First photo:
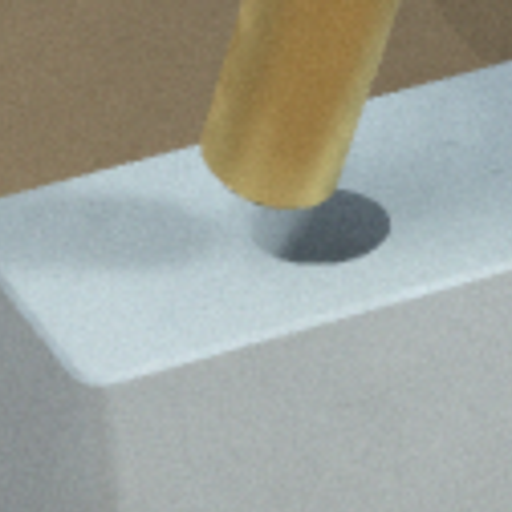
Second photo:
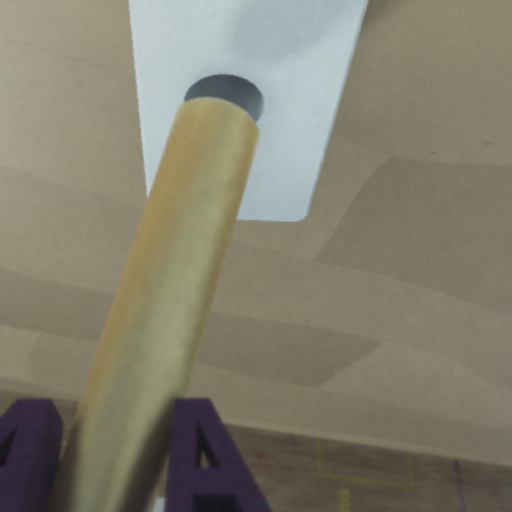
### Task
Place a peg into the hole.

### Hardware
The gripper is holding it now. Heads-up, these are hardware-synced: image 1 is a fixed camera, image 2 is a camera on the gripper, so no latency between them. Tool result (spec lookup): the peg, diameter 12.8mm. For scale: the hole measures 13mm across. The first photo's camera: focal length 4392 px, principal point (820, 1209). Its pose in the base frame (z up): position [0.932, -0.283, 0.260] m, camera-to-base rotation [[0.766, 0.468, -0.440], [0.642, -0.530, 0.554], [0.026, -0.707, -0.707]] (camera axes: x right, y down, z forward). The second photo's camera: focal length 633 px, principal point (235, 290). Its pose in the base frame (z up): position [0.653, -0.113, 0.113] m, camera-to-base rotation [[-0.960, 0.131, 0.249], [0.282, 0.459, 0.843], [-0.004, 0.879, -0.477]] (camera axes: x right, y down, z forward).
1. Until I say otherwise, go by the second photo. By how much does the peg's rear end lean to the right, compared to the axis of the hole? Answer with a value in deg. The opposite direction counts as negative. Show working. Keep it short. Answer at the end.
Tip at (220, 118)
50 mm back along its center line: (116, 456)
If it were straight, that would be at (213, 458)
The difference has a component of 104.5 px to the left
At about 8.47 px/mm, that's 104.5 / 8.47 = 12.3 mm
Its rear end leans asin(12.3 / 50) = 14° that way, so its tip points to the right
Final answer: -14

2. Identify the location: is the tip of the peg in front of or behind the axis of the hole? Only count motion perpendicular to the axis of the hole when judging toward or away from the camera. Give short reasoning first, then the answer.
The second photo: tip at (220, 118), hole at (224, 105)
The first photo: tip at (266, 170), hole at (319, 225)
Let g be the gap along the axis, d the offset away from the second photo's camera, and s the offset to the right in the second photo
s ≈ -0.5 mm
In the second photo it looks 1.8 mm out along the axis: 0.71 g + 0.7 d = 1.8
In the first photo it looks -4.4 mm across the axis (right is positive): 0.9 d - 0.43 s = -4.4
Solving: g = 7.6 mm, d = -5.1 mm
Final answer: in front

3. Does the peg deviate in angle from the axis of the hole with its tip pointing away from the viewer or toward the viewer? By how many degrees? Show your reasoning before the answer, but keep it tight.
If it were straight, the peg would be seen about 46° from end-on
It's seen about 60° from end-on
Its rear end leans 60 - 46 = 14° away from the viewer, so its tip points toward the viewer
Final answer: toward, 14°
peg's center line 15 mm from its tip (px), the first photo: (308, 40)
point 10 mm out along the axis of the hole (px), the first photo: (313, 130)
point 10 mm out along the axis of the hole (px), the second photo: (223, 153)
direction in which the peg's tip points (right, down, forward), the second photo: [0.26, -0.93, 0.27]
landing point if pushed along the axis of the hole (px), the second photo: (221, 80)
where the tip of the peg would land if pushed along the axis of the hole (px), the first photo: (271, 243)
